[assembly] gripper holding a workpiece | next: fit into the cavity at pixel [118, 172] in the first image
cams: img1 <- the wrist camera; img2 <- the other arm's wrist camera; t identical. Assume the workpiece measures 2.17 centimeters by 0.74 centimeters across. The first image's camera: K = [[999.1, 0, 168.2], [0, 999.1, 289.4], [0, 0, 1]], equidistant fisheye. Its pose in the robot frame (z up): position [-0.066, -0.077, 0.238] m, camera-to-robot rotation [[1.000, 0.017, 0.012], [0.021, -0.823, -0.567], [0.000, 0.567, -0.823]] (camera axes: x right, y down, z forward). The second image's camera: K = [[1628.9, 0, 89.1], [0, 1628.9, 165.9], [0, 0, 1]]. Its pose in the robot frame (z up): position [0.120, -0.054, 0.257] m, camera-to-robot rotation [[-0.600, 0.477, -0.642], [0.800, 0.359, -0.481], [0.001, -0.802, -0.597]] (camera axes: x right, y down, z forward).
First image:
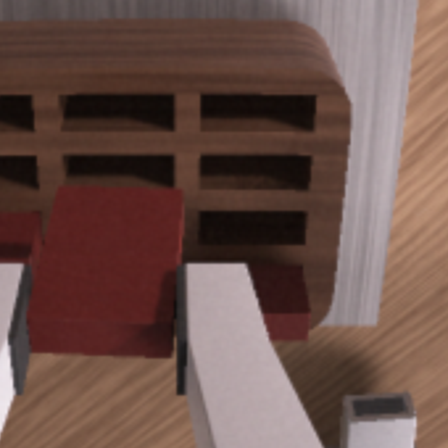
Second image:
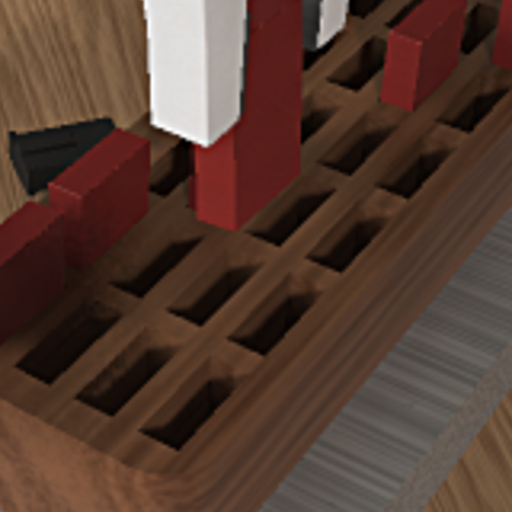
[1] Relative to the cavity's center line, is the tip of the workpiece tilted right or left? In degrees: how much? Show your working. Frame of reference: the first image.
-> Tip at (121, 203)
30 mm back along its center line: (102, 320)
If it were straight, that would be at (113, 303)
The difference has a component of 9.5 px left
At about 6.65 px/mm, that's 9.5 / 6.65 = 1.4 mm
Its back end leans asin(1.4 / 30) = 3° that way, so its tip points right
=> 3° right
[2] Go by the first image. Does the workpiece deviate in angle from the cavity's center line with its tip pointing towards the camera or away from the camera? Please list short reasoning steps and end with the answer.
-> If it were straight, the workpiece would be seen about 30° from end-on
It's seen about 37° from end-on
Its back end leans 37 - 30 = 7° away from the camera, so its tip points towards the camera
=> Towards
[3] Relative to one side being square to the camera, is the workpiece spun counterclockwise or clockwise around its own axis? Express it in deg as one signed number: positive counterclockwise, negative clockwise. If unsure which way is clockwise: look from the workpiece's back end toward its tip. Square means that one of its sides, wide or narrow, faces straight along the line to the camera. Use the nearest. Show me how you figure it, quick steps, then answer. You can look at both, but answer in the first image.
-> Across its tip, its midline runs from (59, 201) to (183, 205)
Square to the camera, that would run from (59, 193) to (182, 213)
So it's rolled about 9° counterclockwise
=> 9
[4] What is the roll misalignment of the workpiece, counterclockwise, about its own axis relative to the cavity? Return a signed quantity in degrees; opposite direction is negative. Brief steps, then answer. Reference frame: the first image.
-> Across its tip, its midline runs from (59, 201) to (183, 205)
Matched to the cavity, that would run from (59, 201) to (183, 205)
So it's rolled about 0°
=> 0
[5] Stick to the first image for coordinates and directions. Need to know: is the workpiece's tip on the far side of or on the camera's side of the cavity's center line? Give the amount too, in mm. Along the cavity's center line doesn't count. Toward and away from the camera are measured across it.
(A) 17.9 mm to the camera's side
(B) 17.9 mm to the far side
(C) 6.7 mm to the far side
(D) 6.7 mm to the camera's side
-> D
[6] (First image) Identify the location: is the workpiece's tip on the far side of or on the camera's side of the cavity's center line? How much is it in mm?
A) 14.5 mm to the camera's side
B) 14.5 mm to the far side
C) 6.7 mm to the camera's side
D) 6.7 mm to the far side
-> C
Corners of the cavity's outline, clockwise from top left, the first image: (61, 154), (174, 154), (174, 189), (63, 190)
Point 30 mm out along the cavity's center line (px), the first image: (110, 253)
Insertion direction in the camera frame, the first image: [0.00, -0.57, 0.82]
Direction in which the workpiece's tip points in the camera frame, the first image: [0.06, -0.66, 0.75]
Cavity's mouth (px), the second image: (216, 285)
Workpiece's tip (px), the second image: (250, 197)
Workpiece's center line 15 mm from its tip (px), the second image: (249, 120)
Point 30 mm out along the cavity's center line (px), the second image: (224, 151)
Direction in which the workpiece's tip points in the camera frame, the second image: [0.06, 0.86, 0.50]
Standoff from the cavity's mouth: 24.2 mm
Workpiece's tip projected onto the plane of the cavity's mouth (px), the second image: (242, 304)
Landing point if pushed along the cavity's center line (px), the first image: (126, 142)
